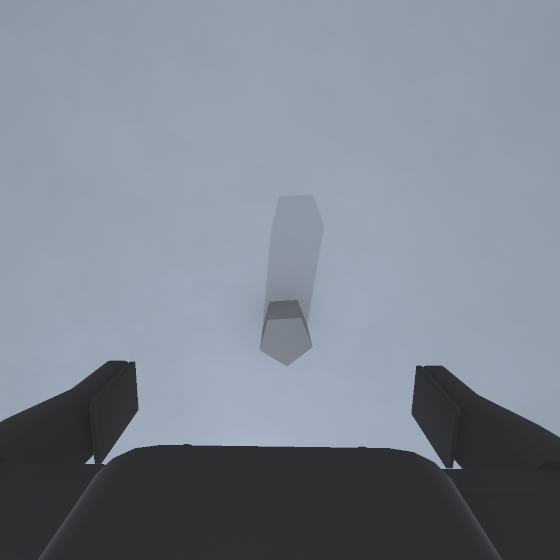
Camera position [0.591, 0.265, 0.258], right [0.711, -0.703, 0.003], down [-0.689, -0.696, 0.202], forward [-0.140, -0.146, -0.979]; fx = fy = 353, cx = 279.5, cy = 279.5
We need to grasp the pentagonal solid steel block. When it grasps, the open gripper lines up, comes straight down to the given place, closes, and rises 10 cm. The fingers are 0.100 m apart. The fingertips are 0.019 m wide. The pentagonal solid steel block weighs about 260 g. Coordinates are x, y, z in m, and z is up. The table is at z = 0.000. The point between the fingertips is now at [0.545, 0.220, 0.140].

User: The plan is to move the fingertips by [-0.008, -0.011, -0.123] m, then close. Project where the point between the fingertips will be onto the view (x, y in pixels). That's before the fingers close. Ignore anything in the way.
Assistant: [280, 318]

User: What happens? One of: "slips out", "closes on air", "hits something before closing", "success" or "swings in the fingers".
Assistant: success
